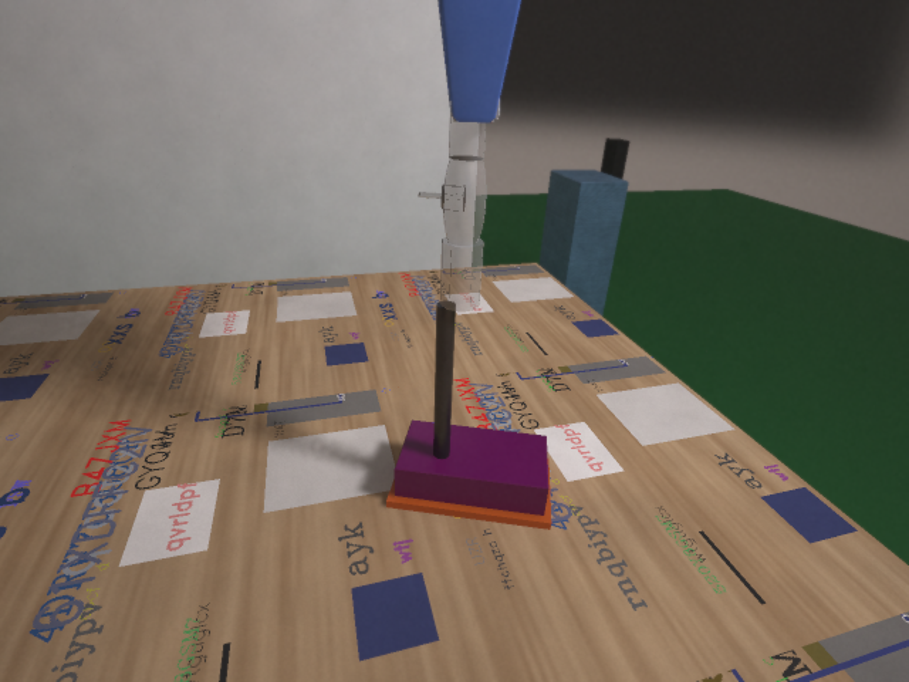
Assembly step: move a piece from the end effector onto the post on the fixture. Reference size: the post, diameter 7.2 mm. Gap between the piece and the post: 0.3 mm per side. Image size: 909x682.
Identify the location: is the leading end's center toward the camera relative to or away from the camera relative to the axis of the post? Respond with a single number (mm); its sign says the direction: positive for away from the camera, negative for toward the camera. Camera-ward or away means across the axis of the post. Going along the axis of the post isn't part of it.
0.4
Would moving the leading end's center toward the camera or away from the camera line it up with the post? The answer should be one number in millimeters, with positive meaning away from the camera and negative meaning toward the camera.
-0.4
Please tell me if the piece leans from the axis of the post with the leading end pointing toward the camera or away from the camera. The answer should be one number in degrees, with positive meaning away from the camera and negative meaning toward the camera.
0
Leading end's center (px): [459, 303]
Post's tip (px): [446, 304]
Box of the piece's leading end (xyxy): [440, 295, 479, 312]
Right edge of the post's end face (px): [456, 305]
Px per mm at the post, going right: 2.7
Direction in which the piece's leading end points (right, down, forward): [-0.04, 0.88, 0.48]
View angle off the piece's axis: 66°
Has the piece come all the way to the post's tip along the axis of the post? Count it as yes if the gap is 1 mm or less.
Yes
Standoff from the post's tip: 0.4 mm
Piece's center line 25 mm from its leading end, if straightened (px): [462, 236]
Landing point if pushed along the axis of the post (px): [459, 304]
